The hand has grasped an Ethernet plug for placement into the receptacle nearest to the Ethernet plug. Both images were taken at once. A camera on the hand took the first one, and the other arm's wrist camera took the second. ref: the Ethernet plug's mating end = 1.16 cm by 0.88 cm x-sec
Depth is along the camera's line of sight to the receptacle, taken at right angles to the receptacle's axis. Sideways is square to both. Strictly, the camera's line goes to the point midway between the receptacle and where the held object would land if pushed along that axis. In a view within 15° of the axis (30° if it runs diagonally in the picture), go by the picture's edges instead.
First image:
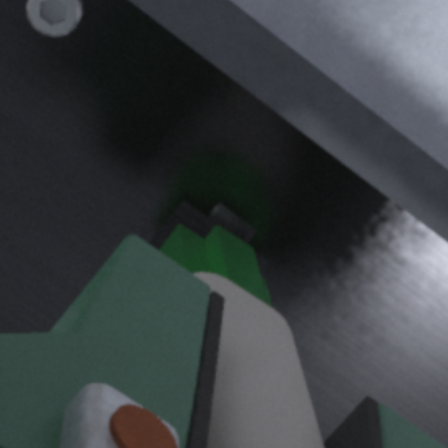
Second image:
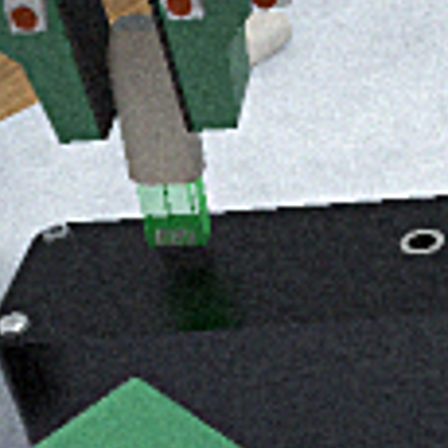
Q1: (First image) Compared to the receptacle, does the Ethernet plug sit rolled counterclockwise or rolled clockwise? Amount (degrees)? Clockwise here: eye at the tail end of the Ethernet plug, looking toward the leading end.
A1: counterclockwise, 1°
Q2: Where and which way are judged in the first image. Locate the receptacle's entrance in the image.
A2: (206, 254)
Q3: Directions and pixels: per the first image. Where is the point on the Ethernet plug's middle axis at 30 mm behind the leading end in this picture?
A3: (226, 421)
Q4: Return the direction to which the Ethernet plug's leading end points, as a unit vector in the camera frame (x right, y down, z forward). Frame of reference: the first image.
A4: [-0.14, -0.26, 0.96]
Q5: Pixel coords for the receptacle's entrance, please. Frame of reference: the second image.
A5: (185, 259)
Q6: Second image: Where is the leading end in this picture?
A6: (179, 239)
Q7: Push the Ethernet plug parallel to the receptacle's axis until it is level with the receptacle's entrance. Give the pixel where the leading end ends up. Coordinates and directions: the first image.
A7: (206, 255)
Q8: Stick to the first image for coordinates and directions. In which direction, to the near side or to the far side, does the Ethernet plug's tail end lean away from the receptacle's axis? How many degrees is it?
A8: near side, 1°
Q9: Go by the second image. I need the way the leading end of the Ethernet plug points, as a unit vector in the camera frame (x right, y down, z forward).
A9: [0.00, 0.84, 0.55]
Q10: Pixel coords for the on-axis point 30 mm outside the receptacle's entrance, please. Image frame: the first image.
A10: (196, 391)
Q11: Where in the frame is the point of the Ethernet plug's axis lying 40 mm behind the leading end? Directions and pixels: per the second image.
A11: (147, 55)
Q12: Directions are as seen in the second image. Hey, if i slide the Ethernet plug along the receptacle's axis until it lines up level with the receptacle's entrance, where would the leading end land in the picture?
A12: (185, 259)
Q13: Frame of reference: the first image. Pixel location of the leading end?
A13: (204, 274)
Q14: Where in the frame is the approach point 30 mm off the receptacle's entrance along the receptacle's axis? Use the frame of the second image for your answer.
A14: (149, 131)
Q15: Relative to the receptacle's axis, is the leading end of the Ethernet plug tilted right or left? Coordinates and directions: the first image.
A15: left
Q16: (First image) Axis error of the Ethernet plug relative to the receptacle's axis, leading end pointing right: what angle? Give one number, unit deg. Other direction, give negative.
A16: -5
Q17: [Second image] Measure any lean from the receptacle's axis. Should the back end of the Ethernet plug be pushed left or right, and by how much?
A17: Left, 5°
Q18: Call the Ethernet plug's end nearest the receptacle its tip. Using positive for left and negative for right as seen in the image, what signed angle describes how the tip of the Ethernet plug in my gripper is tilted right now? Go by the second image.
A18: 5°
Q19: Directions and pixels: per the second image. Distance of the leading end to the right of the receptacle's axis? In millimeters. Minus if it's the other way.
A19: -0.1
